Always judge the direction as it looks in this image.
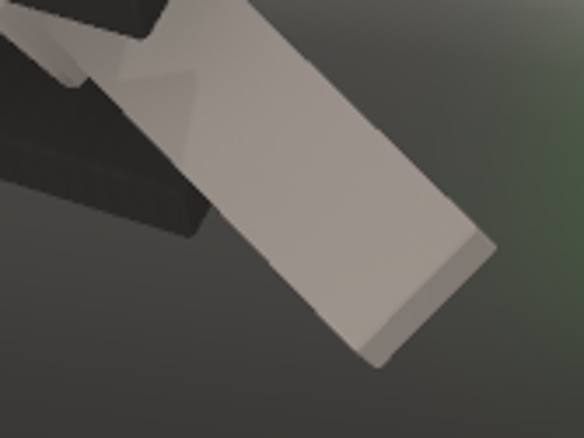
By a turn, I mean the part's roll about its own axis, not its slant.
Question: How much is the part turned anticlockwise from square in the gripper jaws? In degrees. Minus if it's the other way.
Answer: 21
